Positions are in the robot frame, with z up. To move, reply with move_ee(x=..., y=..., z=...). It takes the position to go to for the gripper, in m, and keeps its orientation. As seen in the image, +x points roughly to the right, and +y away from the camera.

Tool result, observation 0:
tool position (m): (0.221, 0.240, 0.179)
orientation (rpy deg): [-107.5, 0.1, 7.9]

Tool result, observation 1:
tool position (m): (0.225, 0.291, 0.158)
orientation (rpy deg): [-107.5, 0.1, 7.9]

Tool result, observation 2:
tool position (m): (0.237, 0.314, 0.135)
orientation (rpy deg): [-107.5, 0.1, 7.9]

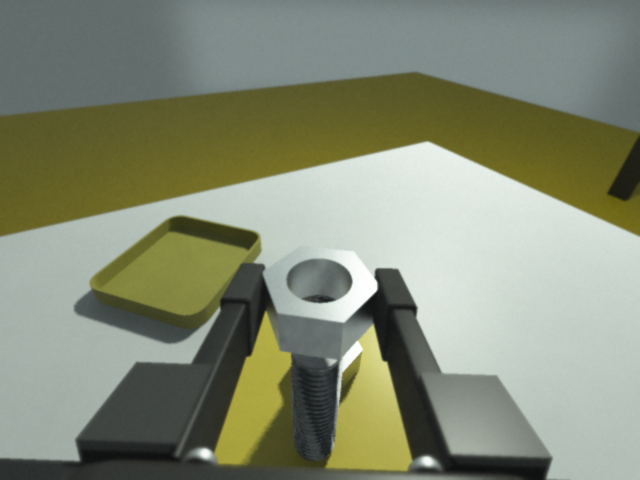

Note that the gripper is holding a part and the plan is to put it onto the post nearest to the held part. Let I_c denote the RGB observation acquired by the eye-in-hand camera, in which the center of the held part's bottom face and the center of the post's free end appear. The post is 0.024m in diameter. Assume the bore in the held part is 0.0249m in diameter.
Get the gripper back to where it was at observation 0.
move_ee(x=0.221, y=0.240, z=0.179)
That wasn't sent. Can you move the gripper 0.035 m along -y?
move_ee(x=0.237, y=0.279, z=0.135)
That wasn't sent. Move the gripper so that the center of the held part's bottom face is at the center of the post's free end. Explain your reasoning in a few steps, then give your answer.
Now at (0.237, 0.314, 0.135)
Move by (0.000, 0.000, -0.019)
x: 0.237 + 0.000 = 0.237
y: 0.314 + 0.000 = 0.314
z: 0.135 - 0.019 = 0.116
Answer: move_ee(x=0.237, y=0.314, z=0.116)
